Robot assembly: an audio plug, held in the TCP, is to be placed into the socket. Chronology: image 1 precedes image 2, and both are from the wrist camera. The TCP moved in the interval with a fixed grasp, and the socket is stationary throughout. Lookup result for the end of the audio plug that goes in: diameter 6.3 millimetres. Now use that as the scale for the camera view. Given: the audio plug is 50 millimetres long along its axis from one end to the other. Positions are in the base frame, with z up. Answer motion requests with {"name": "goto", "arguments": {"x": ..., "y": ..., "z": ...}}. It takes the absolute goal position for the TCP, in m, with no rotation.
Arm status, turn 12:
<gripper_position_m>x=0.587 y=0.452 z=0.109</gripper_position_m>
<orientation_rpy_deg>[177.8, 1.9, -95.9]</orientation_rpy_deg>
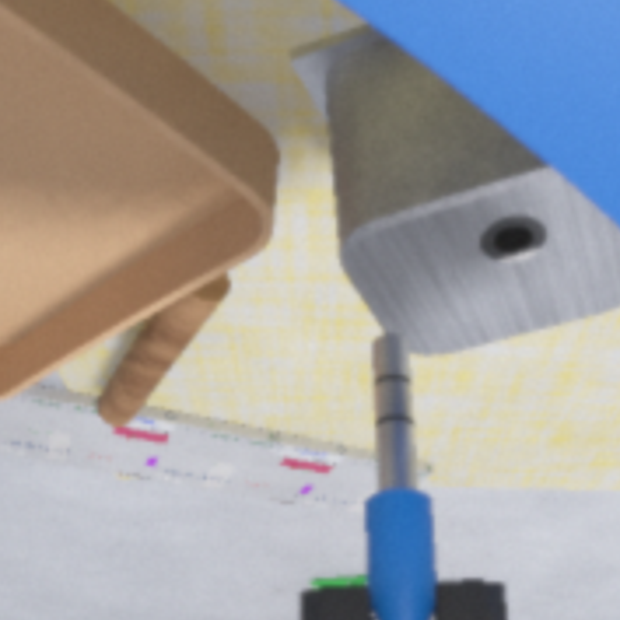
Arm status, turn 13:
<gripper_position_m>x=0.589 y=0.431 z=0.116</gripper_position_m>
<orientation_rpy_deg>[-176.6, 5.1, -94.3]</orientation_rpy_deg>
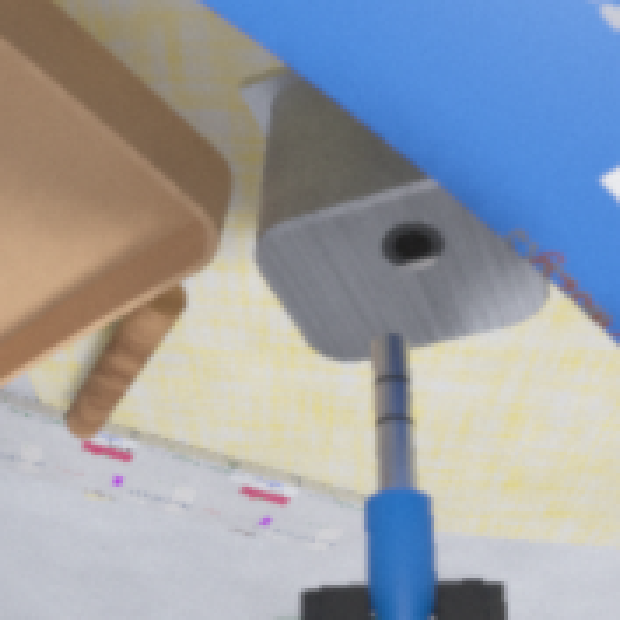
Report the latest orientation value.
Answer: [-176.6, 5.1, -94.3]
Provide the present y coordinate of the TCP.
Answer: 0.431 m
